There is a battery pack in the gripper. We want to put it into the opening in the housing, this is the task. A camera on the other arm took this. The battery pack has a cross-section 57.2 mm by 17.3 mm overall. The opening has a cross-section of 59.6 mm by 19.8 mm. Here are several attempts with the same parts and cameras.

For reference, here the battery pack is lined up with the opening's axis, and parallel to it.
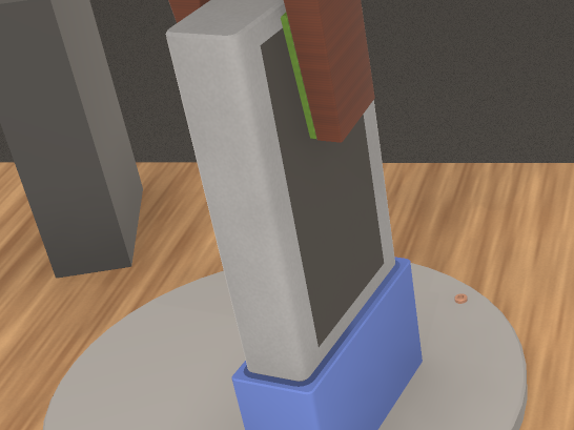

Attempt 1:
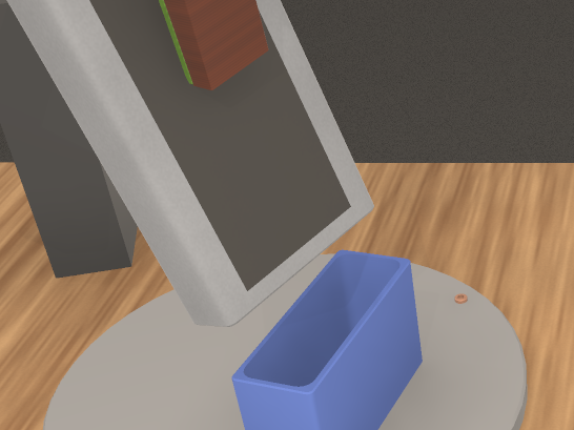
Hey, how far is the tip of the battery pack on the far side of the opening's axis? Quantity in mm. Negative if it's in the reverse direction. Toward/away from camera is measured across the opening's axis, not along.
3.5
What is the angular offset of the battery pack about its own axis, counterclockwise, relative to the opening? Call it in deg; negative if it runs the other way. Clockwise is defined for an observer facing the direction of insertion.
-15
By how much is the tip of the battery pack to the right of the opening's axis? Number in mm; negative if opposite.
-7.2
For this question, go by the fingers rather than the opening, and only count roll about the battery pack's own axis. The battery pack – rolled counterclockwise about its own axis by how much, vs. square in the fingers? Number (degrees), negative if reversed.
1
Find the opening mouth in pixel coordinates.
[326, 314]
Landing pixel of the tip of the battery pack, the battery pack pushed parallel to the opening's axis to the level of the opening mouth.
[298, 312]

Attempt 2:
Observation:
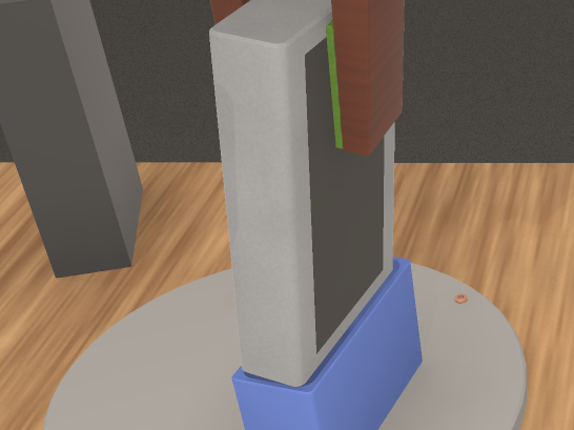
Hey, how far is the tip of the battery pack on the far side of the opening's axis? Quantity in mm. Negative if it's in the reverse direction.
-2.8
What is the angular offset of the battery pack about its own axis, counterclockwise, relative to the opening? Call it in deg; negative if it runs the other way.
0
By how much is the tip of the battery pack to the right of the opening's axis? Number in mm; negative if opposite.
-1.3
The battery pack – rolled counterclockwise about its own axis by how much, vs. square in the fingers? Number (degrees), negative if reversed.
0
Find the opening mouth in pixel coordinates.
[326, 314]
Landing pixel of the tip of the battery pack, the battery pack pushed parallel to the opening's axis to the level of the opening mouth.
[322, 321]
